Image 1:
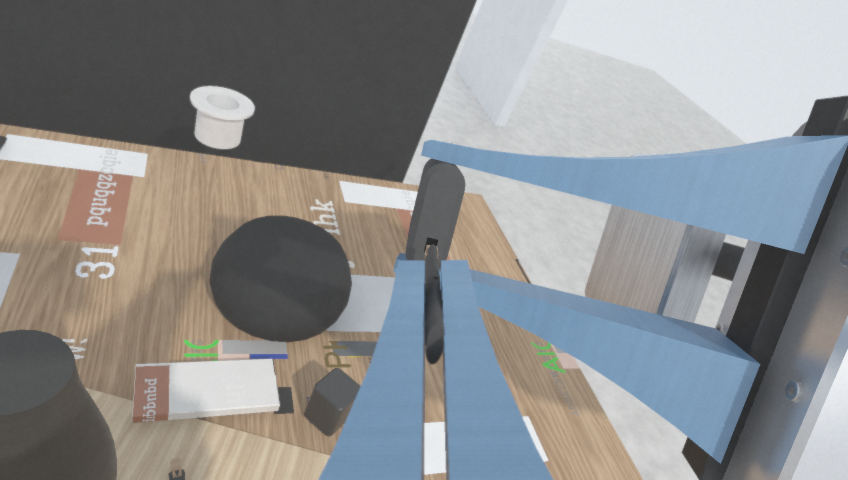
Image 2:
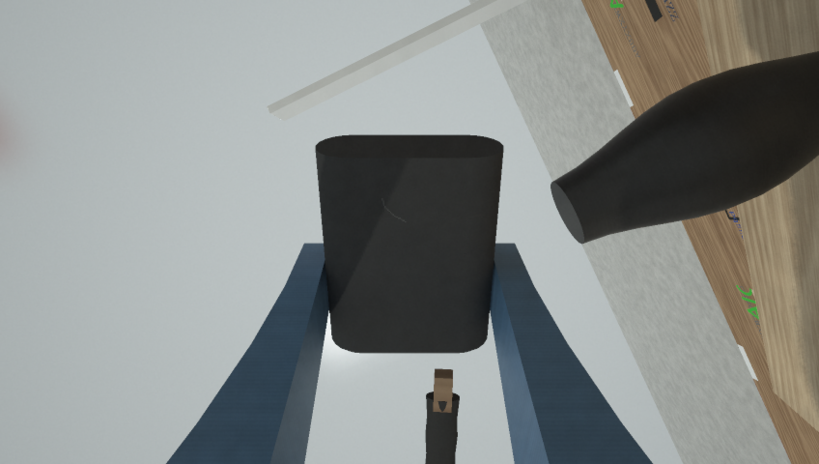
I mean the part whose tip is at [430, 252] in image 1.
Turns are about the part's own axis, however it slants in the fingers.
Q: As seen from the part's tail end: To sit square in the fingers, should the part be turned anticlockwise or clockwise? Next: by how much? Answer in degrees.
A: anticlockwise, 10 deg
